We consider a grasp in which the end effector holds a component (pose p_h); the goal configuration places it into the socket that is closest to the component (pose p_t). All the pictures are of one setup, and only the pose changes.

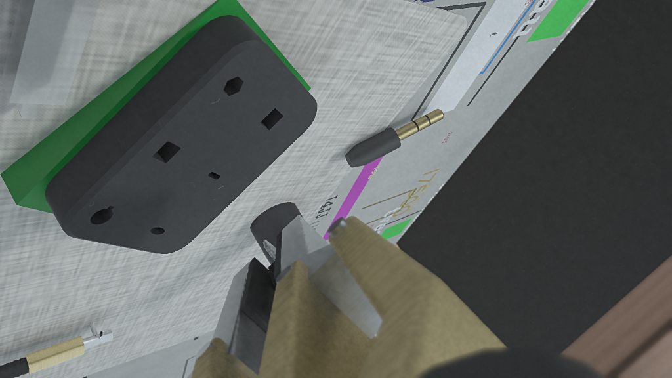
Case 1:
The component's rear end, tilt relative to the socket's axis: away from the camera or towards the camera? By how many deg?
0°

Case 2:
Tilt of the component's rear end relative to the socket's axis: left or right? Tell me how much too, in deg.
0°

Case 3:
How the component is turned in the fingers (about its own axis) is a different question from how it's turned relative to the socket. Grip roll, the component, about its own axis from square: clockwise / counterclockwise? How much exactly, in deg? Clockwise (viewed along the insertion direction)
0°
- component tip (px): (264,240)
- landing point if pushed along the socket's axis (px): (214,175)
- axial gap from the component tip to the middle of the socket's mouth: 31.1 mm

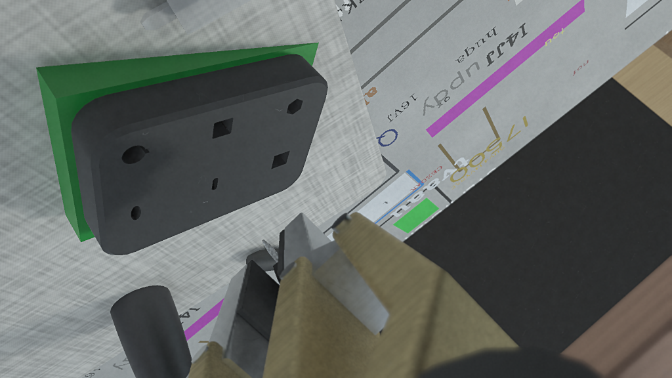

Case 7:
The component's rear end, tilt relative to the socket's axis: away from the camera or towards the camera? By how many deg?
away, 9°

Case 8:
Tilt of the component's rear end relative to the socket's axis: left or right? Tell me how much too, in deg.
right, 2°

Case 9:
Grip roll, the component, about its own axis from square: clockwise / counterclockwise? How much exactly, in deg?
clockwise, 21°
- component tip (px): (263,240)
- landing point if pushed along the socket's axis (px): (215,178)
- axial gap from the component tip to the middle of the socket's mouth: 29.6 mm

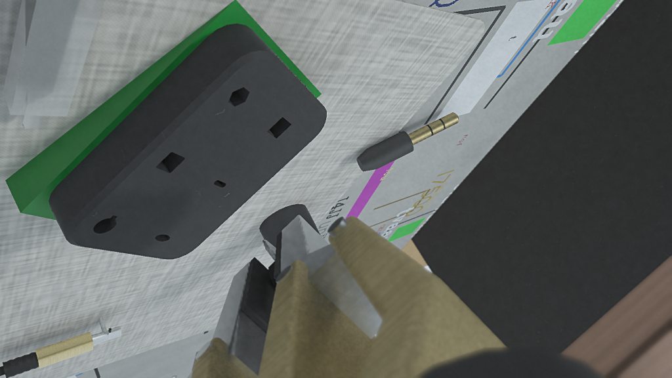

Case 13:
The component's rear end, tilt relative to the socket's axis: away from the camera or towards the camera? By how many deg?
0°

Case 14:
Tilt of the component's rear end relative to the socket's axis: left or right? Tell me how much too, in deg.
right, 2°

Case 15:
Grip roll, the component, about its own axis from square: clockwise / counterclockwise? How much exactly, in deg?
counterclockwise, 1°
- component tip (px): (264,240)
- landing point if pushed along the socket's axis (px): (223,182)
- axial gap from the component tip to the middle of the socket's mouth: 26.5 mm

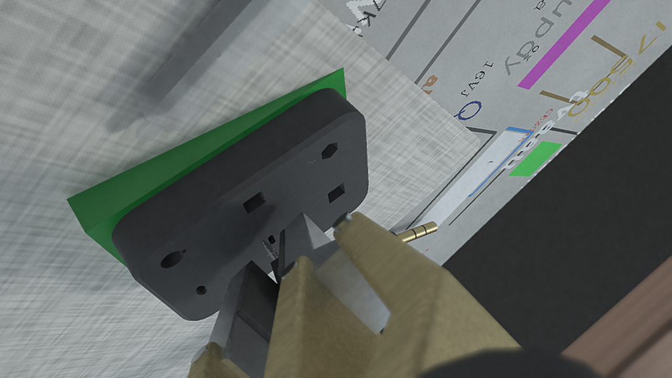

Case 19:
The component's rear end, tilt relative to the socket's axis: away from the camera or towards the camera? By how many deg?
away, 1°

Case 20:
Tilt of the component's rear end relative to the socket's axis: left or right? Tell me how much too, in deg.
0°

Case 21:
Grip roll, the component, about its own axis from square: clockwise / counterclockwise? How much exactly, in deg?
clockwise, 24°
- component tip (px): (263,241)
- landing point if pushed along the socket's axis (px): (259,235)
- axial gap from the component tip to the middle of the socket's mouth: 2.7 mm

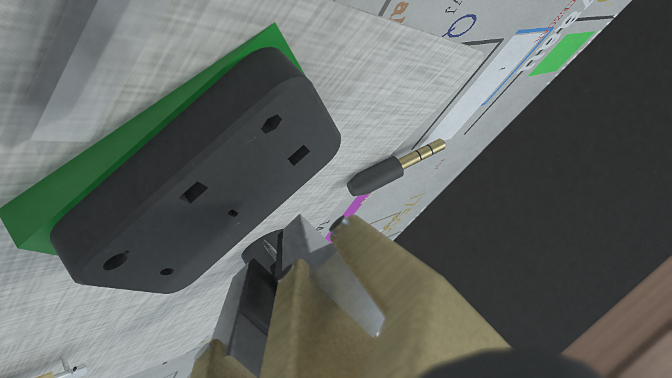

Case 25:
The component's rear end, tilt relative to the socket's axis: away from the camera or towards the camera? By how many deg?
0°

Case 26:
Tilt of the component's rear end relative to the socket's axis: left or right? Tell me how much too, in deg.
0°

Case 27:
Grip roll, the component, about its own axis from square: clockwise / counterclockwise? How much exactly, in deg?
clockwise, 8°
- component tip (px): (263,240)
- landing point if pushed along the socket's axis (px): (242,213)
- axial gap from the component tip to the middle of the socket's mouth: 12.1 mm

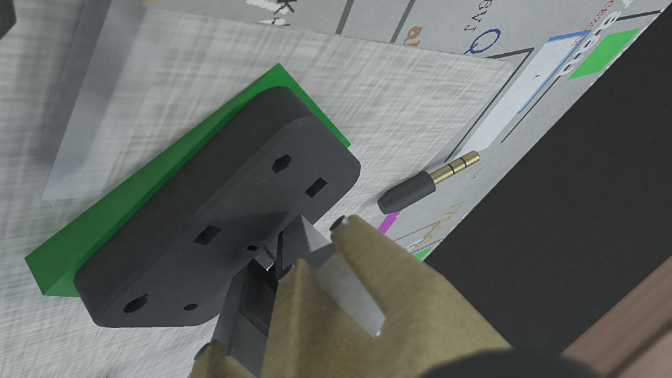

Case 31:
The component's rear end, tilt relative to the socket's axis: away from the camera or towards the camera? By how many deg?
away, 2°

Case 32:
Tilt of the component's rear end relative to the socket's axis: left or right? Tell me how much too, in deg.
right, 2°

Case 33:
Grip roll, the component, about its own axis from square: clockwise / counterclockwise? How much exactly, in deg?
counterclockwise, 9°
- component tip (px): (263,241)
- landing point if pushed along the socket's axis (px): (262,241)
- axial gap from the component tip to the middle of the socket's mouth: 0.2 mm

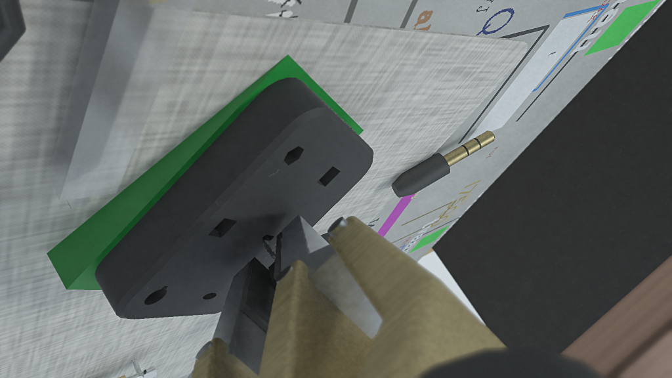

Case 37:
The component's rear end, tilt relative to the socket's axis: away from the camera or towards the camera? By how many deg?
0°

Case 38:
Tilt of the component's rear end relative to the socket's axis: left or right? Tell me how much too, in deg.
0°

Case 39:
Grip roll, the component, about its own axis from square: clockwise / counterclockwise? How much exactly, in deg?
0°
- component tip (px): (264,240)
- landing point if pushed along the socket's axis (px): (264,240)
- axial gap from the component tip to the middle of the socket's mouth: 0.2 mm
